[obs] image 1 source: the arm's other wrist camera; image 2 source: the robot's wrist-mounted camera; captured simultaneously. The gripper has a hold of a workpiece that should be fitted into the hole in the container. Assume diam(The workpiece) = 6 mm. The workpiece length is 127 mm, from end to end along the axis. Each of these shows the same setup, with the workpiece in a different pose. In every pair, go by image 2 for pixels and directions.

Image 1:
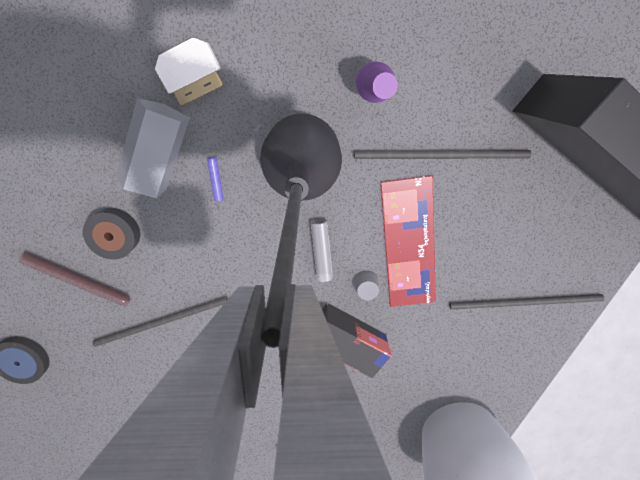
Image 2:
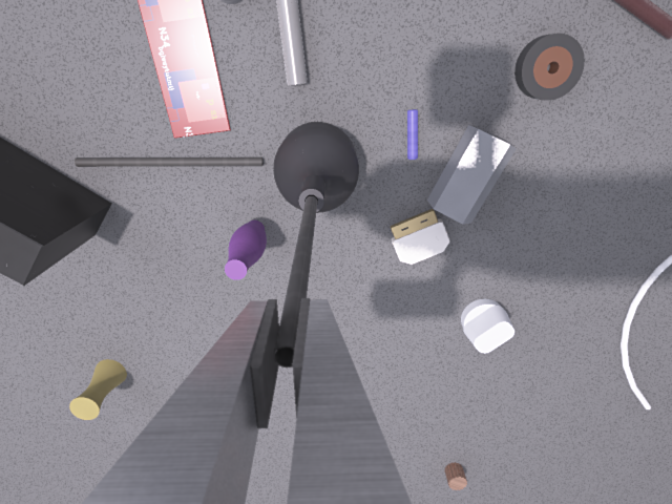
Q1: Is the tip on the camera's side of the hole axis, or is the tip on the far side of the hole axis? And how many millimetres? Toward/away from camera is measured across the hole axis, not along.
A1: 0.1 mm to the far side
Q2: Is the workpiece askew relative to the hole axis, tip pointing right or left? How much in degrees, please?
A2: 0.0°
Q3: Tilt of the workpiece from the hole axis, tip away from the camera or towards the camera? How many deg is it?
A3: 0.1° away
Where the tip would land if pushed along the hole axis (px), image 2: x=311, y=201

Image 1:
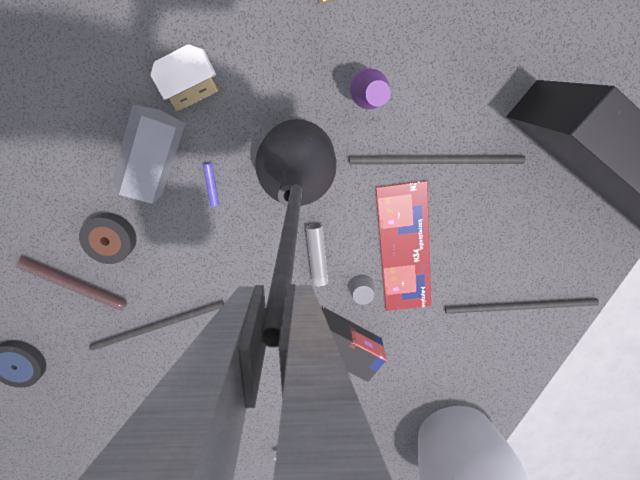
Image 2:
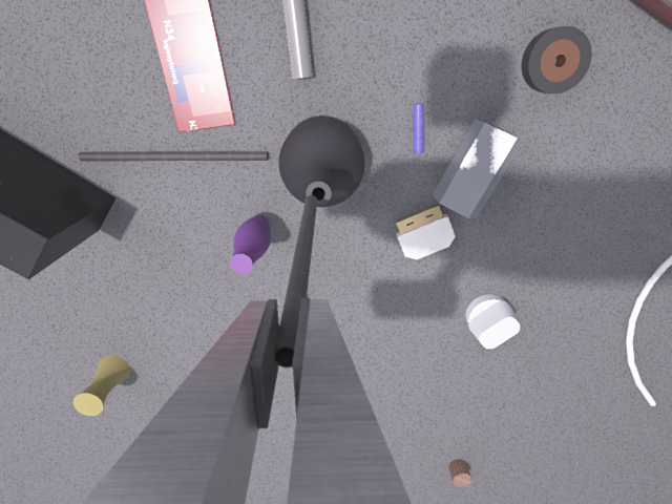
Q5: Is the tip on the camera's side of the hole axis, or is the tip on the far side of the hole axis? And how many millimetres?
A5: 4.0 mm to the far side
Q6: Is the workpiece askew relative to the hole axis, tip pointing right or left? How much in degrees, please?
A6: 0.0°
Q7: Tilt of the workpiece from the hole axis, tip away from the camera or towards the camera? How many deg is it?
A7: 0.0°
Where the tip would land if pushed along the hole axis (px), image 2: x=311, y=200

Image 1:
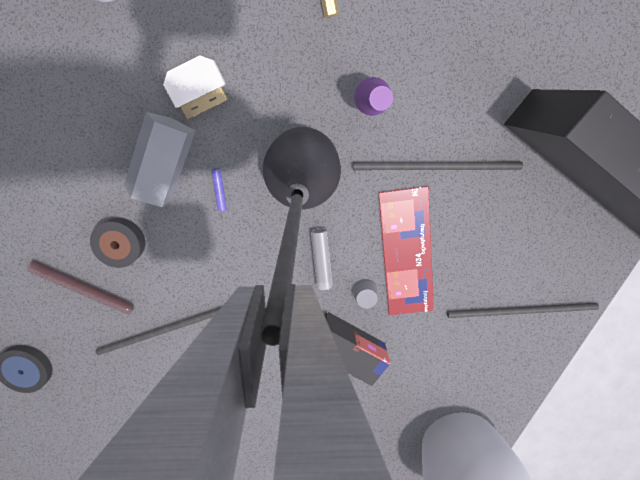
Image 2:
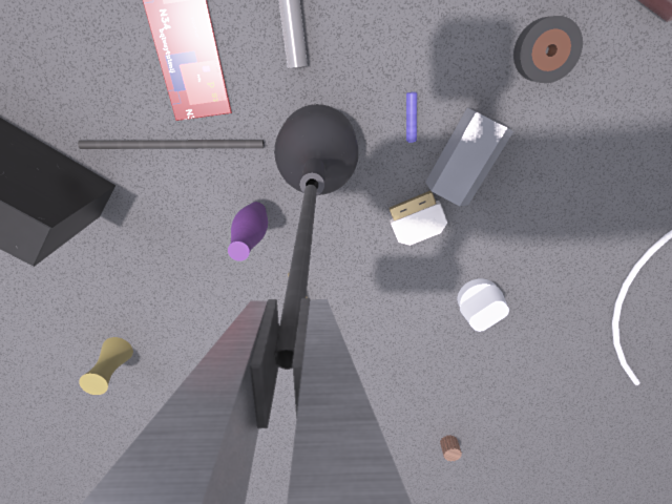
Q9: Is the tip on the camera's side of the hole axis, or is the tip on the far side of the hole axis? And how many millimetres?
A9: 0.1 mm to the camera's side
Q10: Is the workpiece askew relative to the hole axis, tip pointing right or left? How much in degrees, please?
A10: 0.0°
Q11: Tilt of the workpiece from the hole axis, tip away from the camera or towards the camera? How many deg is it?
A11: 0.0°
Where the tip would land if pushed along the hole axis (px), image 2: x=311, y=184

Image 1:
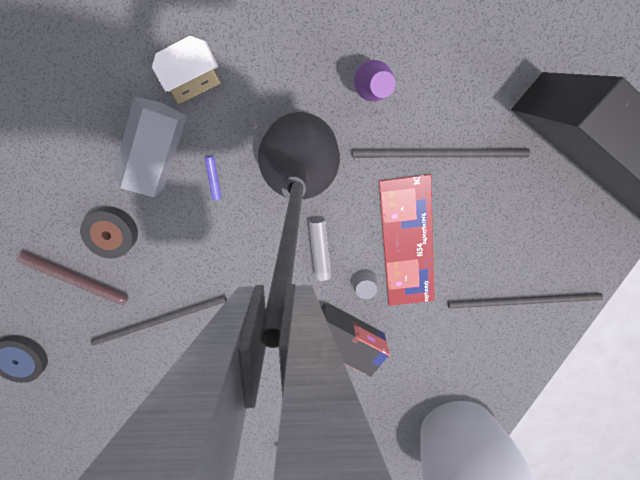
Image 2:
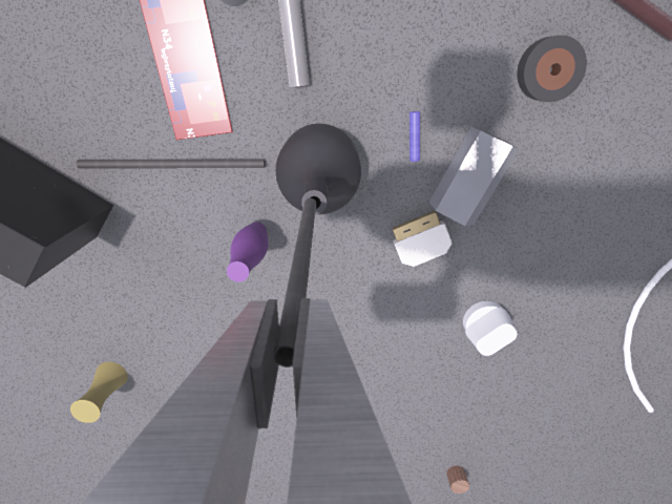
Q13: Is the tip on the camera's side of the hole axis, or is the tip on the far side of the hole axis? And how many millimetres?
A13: 1.0 mm to the far side
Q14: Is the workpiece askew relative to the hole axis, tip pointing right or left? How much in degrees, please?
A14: 0.3° left
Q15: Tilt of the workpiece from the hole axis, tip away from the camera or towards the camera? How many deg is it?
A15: 0.3° away
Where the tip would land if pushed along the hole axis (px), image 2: x=310, y=203

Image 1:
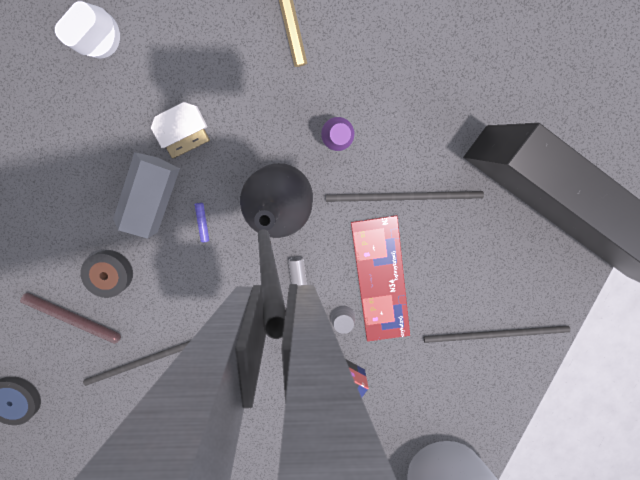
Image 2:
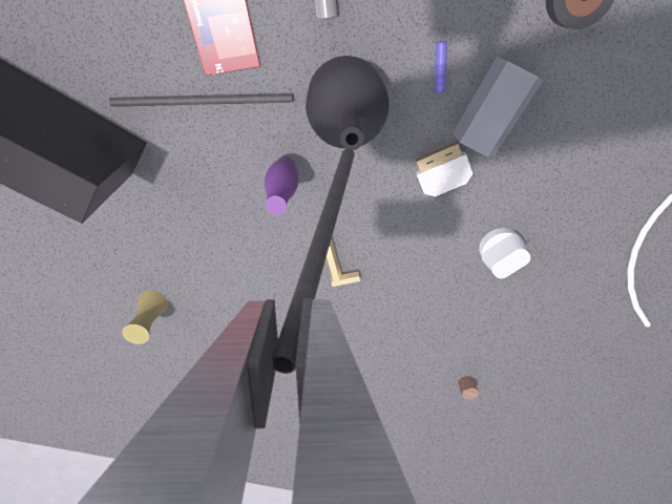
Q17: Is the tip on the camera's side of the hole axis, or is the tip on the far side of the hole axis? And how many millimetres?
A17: 2.2 mm to the camera's side
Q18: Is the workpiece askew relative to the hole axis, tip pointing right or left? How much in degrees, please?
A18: 9.2° right
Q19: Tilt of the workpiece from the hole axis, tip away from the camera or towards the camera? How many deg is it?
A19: 2.0° towards
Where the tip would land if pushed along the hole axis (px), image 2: x=346, y=135
